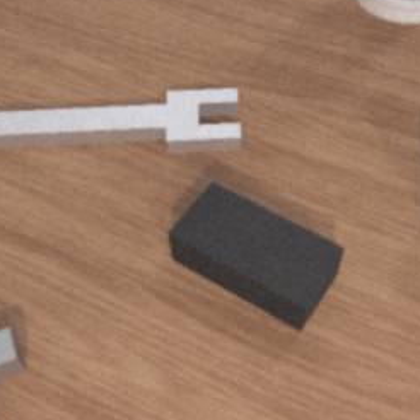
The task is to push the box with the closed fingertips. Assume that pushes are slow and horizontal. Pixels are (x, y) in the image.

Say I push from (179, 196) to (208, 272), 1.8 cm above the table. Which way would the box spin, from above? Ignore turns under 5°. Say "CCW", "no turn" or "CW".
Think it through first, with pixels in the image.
In the image, it goes mostly down.
The center of mass is at (254, 254).
The push's line passes left of the center of mass.
Pushing down, left of the center of mass, turns it counterclockwise.
Answer: CCW
